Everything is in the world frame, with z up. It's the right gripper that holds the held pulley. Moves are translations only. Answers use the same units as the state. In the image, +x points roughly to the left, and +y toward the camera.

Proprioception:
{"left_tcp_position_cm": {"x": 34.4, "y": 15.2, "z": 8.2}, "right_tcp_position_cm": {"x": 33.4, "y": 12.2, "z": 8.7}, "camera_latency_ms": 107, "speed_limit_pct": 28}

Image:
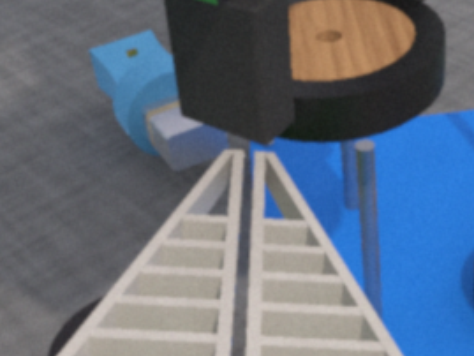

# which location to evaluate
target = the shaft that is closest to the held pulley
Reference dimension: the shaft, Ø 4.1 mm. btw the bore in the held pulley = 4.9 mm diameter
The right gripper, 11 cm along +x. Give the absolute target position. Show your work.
Now at {"x": 33.4, "y": 12.2, "z": 8.7}
Move by {"x": 11.0, "y": 0.0, "z": 0.0}
x: 33.4 + 11.0 = 44.4
y: 12.2 + 0.0 = 12.2
z: 8.7 + 0.0 = 8.7
Answer: {"x": 44.4, "y": 12.2, "z": 8.7}

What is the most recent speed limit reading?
28%

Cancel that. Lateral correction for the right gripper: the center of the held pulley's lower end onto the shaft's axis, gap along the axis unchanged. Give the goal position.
{"x": 32.9, "y": 11.3, "z": 8.7}
